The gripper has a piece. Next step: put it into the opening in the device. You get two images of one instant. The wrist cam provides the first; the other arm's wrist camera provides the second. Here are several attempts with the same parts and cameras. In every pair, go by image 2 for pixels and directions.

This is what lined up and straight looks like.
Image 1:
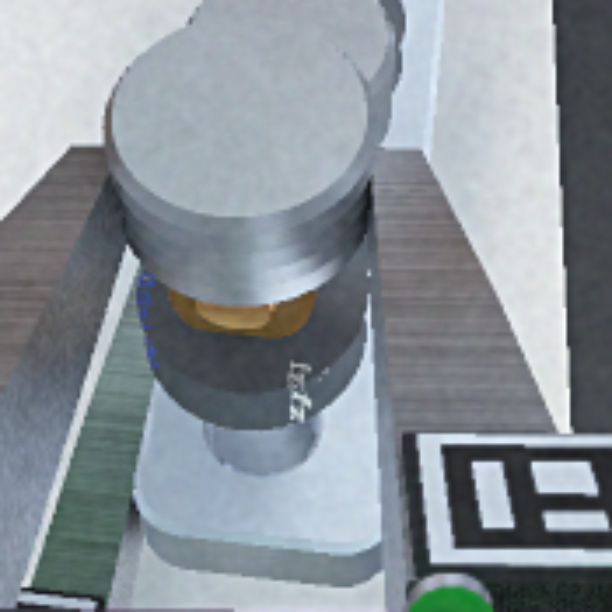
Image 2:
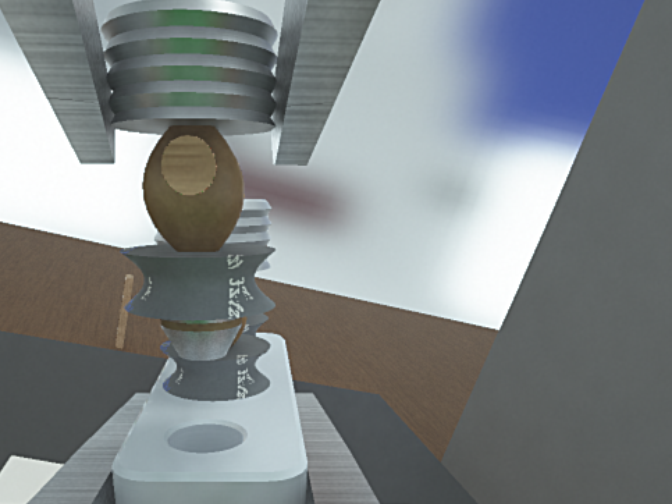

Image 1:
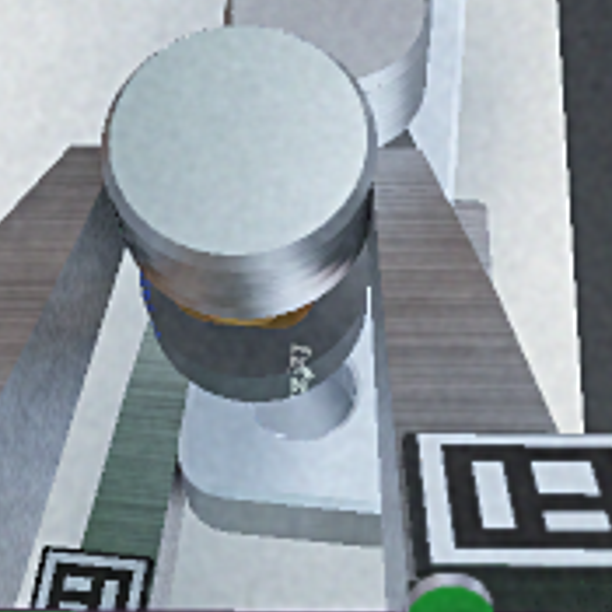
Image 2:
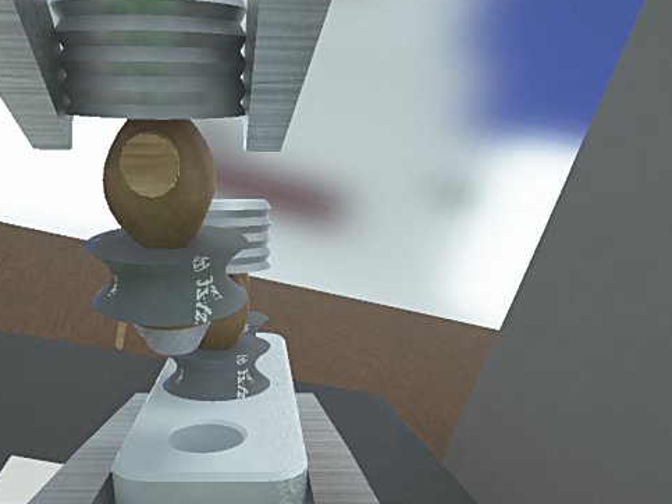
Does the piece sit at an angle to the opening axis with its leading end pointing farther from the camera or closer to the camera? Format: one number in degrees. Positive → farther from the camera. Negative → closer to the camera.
10
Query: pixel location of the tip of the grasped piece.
[174, 345]
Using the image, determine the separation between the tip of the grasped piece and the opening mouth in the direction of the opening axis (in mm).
21.3

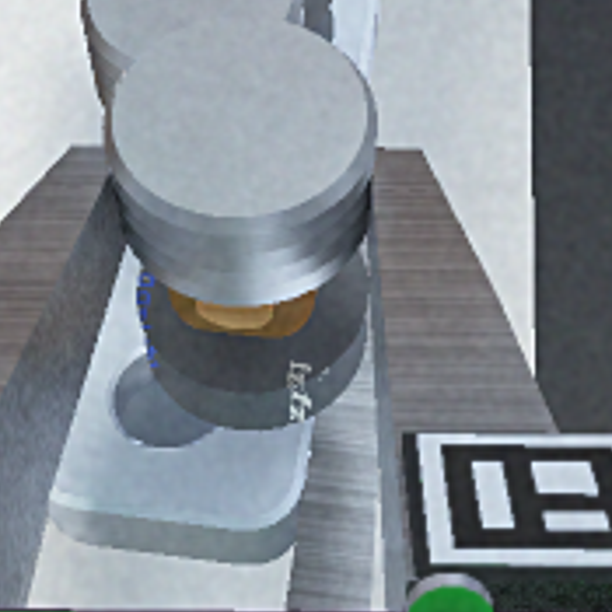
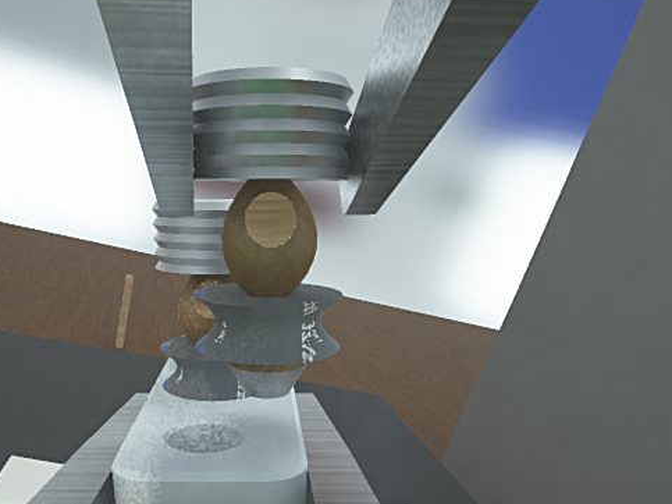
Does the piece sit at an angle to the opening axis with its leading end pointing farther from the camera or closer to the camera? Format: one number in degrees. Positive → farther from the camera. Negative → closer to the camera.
0
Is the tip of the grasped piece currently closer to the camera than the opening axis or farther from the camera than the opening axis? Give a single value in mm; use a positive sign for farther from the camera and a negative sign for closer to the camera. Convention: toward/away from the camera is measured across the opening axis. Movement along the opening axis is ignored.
0.8
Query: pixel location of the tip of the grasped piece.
[267, 391]
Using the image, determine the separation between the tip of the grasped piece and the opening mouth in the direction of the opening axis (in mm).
10.1

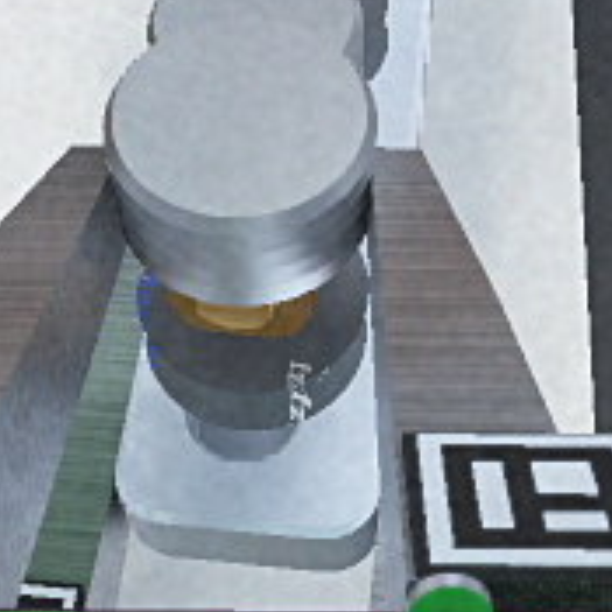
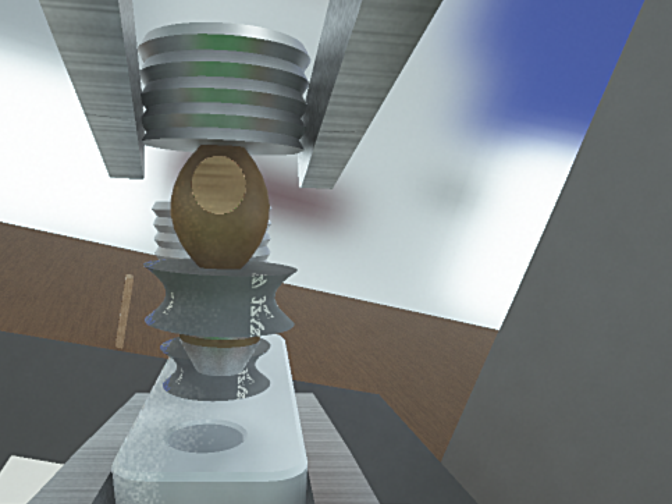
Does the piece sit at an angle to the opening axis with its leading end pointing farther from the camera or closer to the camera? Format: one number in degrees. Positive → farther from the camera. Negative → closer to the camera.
-1
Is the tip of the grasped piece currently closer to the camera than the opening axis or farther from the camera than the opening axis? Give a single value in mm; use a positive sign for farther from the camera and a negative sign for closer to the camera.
-0.8
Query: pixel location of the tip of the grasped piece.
[219, 369]
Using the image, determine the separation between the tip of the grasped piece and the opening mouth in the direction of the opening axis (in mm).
15.8
